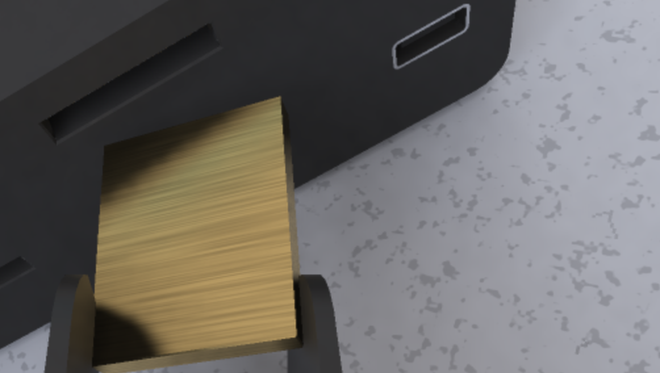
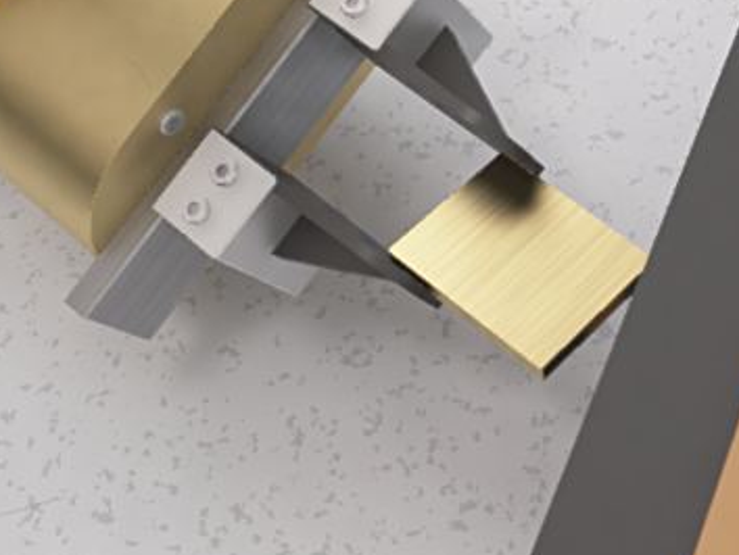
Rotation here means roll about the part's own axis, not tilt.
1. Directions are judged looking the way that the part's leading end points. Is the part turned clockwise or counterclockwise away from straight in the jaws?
counterclockwise

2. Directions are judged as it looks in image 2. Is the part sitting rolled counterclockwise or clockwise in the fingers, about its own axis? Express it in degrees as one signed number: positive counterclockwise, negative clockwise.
-23

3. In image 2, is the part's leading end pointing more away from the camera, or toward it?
toward
